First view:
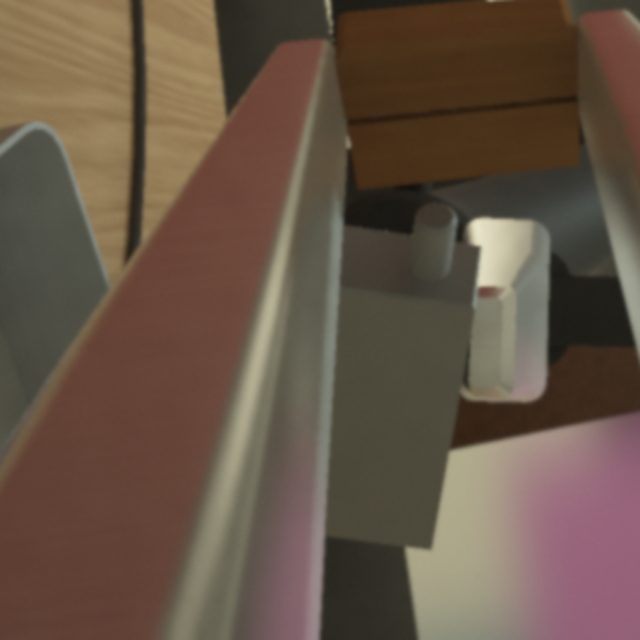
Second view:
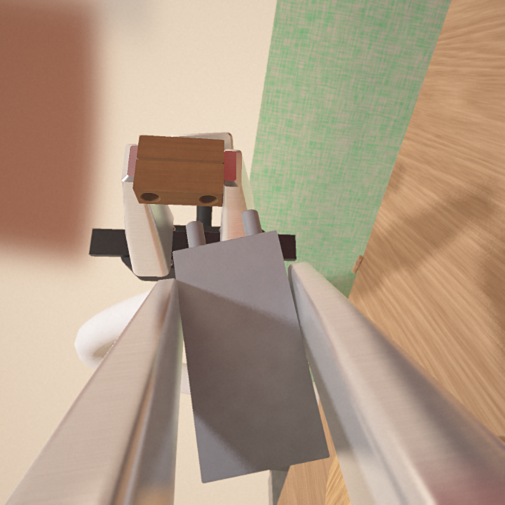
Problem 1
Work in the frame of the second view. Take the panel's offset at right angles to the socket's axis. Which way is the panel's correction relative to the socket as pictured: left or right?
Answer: Left

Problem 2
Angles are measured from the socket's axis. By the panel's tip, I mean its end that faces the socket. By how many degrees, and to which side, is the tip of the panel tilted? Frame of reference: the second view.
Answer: 10° to the left

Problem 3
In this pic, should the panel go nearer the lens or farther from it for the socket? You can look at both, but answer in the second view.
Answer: Nearer

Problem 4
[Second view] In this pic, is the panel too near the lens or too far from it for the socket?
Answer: Too far

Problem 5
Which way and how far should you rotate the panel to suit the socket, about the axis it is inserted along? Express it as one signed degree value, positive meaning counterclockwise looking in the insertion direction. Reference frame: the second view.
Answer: -10°

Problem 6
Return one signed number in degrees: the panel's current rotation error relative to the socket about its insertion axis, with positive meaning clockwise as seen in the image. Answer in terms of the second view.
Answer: -10

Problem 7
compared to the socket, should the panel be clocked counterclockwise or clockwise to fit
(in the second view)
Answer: clockwise

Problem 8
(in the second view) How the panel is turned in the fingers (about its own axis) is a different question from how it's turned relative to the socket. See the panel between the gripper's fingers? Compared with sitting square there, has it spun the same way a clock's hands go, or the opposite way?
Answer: It has spun the opposite way to a clock's hands, by 5°.

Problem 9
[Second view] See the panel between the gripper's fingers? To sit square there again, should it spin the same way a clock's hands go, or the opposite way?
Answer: It should spin the same way as a clock's hands, by 5°.
